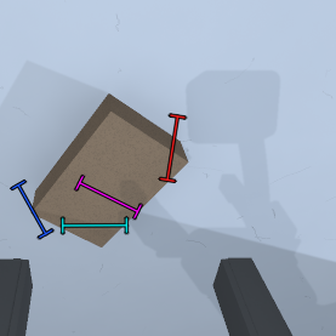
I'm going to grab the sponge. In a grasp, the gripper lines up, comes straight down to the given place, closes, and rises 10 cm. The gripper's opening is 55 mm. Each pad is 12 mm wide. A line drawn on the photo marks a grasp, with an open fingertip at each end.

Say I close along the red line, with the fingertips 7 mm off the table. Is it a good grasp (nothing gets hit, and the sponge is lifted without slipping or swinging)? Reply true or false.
false
